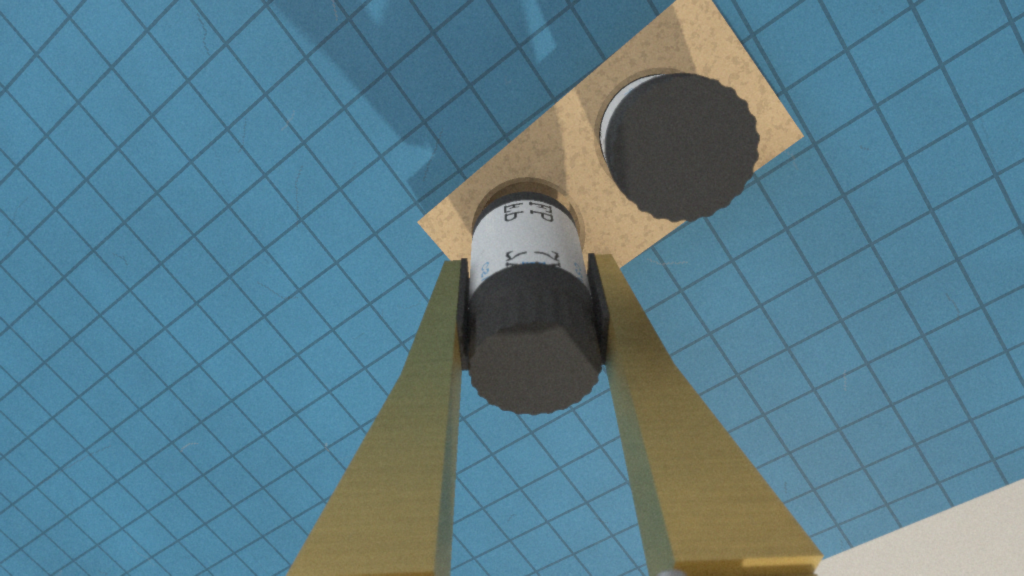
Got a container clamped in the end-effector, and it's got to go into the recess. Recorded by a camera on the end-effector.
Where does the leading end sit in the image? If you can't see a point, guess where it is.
(524, 235)

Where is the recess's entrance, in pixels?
(527, 234)

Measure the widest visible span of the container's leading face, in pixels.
92 px

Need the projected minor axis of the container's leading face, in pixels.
78 px

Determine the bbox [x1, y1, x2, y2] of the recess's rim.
[476, 182, 580, 283]

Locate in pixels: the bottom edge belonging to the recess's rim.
(527, 283)

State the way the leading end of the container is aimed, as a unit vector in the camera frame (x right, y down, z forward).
[-0.03, -0.61, 0.79]

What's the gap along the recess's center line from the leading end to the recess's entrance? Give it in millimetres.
Can't tell exactly when looking along the axis: roughly 0 to 16 mm. A look from the side would help.

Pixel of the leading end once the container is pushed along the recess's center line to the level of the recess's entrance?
(525, 231)

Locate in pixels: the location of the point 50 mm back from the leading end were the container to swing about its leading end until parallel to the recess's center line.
(506, 282)

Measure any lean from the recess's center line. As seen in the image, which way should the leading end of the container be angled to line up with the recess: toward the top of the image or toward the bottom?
bottom

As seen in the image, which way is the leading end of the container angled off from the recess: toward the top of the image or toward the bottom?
top

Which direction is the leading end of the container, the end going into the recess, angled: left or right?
left

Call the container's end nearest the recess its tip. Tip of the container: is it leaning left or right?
Left.

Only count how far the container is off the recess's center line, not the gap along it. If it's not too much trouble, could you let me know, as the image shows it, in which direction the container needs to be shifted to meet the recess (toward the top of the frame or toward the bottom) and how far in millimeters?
Toward the bottom of the frame, 1 mm

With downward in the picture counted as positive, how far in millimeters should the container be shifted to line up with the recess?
+1 mm
